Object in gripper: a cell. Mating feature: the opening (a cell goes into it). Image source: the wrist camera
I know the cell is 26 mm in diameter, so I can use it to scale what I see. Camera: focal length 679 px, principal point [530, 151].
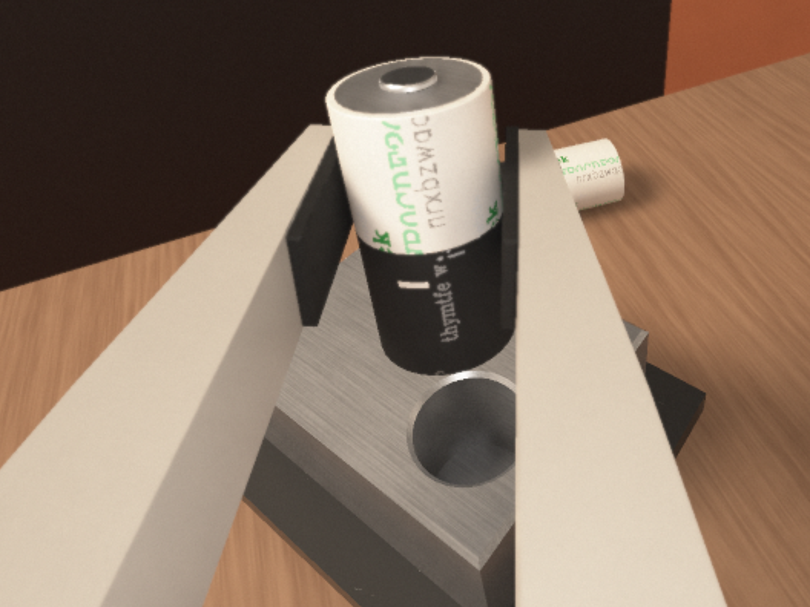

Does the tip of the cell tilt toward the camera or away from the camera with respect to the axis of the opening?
Toward
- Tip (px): [449, 326]
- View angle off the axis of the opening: 32°
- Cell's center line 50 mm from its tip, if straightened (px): [408, 107]

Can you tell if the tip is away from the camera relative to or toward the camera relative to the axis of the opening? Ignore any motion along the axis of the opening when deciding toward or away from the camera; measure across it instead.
Toward
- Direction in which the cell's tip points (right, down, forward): [0.07, 0.89, 0.45]
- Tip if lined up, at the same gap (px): [449, 312]
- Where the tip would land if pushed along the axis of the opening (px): [469, 438]

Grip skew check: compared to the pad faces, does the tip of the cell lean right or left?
Right
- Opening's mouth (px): [469, 424]
